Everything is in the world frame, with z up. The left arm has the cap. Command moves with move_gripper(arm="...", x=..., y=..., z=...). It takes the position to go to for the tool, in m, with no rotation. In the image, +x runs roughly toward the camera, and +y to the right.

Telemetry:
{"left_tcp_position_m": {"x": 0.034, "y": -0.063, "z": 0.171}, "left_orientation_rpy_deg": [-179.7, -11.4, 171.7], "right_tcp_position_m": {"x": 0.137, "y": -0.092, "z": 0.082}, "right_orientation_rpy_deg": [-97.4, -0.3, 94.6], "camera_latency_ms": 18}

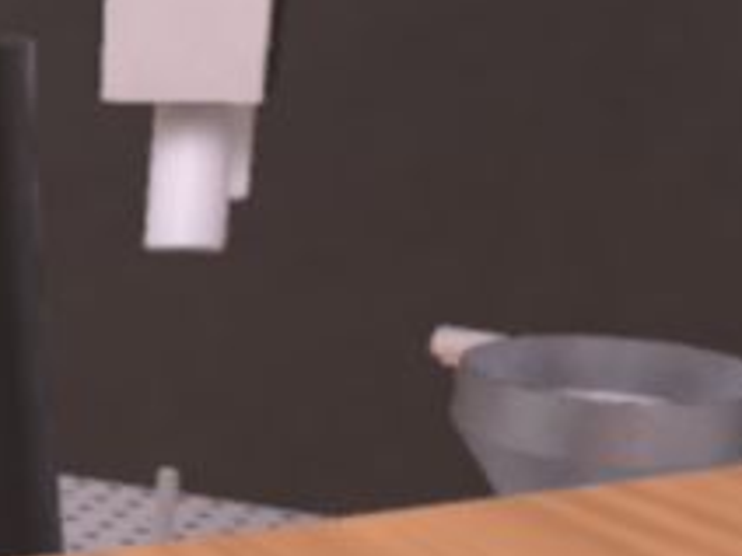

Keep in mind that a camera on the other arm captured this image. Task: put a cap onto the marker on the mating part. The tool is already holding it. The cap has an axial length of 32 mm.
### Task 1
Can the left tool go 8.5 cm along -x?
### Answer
move_gripper(arm="left", x=-0.051, y=-0.063, z=0.171)
